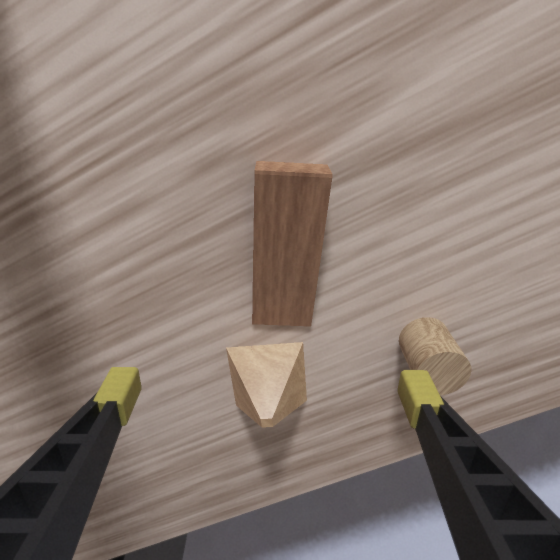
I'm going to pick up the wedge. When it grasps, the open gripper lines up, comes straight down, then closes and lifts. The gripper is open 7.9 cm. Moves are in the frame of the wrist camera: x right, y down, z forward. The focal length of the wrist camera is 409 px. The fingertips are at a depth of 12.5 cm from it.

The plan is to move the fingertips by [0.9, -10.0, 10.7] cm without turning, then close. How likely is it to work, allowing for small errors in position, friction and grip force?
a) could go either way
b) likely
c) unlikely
a

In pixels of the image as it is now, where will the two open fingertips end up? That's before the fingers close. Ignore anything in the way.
[221, 156] and [360, 159]
